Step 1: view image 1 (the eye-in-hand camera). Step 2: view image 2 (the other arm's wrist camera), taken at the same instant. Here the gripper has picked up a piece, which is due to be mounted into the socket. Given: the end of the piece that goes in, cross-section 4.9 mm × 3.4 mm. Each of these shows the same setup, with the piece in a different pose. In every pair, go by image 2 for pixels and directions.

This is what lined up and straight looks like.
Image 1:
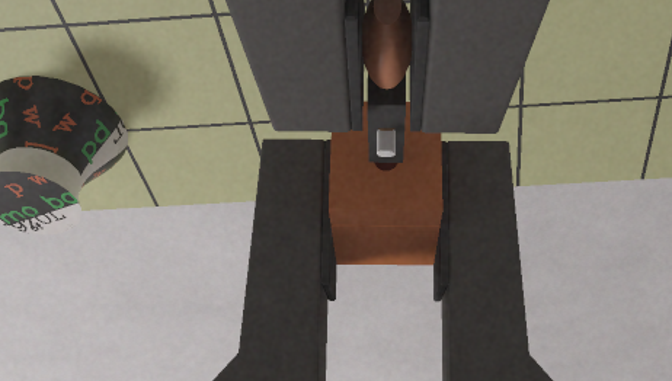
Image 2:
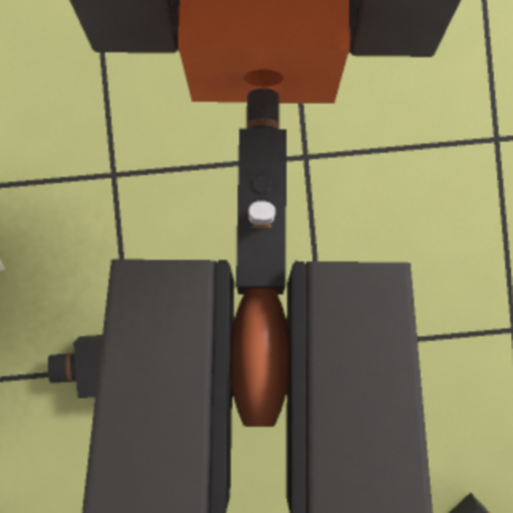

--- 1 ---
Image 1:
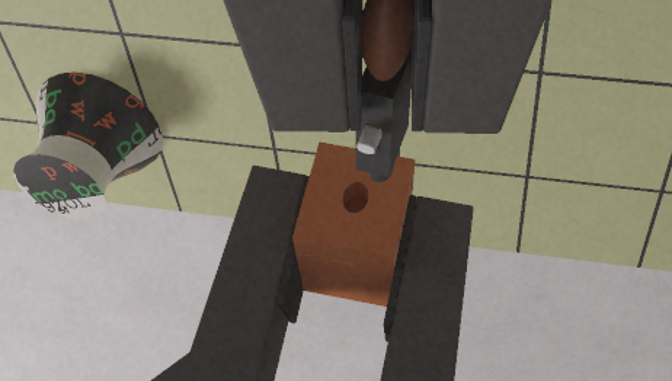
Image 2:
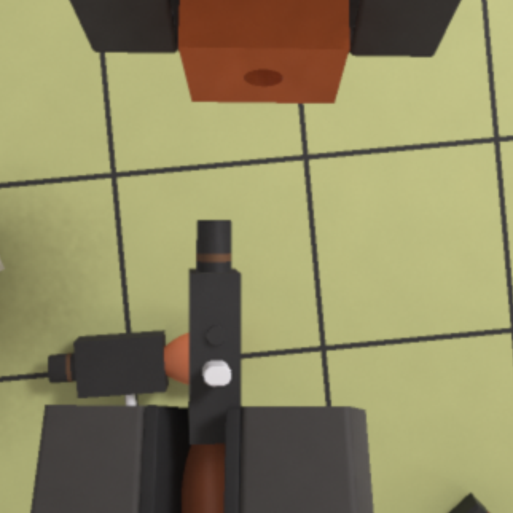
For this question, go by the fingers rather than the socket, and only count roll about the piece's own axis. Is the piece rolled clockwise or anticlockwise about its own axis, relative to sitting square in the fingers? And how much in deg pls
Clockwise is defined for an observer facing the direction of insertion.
clockwise, 16°
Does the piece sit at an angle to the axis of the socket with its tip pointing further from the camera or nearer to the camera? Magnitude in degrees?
nearer, 9°
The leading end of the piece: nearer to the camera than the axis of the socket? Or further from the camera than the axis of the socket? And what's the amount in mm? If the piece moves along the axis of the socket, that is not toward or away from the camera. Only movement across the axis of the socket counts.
nearer, 2.5 mm
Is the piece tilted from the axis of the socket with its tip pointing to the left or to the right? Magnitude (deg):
left, 1°
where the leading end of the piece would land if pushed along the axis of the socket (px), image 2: (218, 69)

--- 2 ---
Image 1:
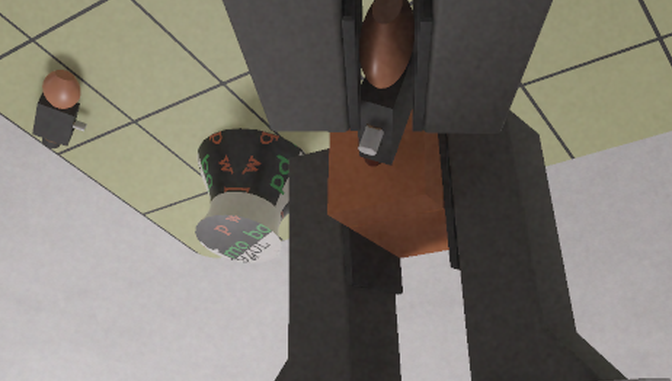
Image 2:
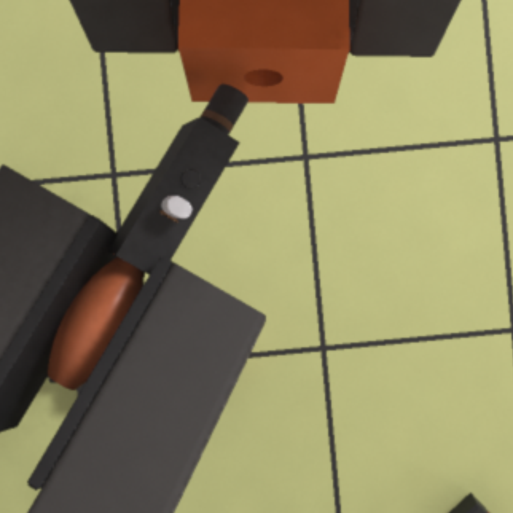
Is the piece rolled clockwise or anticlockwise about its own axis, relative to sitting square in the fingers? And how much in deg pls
clockwise, 18°
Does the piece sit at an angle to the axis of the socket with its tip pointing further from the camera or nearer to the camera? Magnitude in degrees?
nearer, 2°
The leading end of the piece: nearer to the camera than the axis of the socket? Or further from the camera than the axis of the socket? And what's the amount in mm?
nearer, 1.3 mm
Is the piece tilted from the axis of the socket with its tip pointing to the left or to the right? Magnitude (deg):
right, 29°
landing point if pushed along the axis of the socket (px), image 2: (234, 73)

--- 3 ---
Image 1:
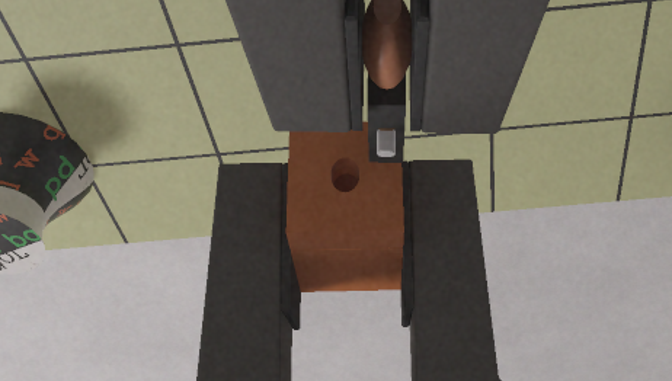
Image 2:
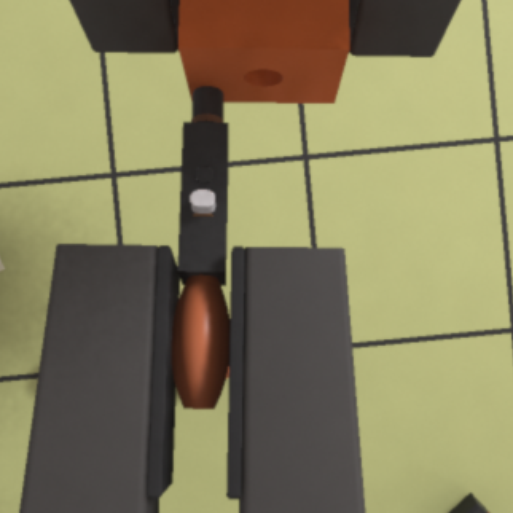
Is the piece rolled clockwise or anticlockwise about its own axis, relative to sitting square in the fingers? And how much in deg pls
0°
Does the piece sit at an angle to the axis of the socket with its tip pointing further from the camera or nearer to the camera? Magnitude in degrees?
further, 3°
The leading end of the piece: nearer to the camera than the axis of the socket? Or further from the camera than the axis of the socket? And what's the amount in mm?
further, 4.2 mm
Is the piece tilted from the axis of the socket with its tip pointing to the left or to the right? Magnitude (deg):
0°
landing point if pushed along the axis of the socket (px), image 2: (208, 89)
